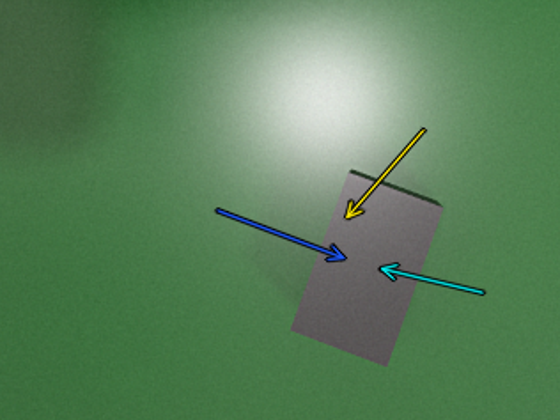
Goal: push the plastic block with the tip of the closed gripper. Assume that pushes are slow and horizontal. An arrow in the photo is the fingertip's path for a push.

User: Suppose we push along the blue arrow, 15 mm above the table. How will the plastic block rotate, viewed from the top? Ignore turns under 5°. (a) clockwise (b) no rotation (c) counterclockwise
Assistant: b
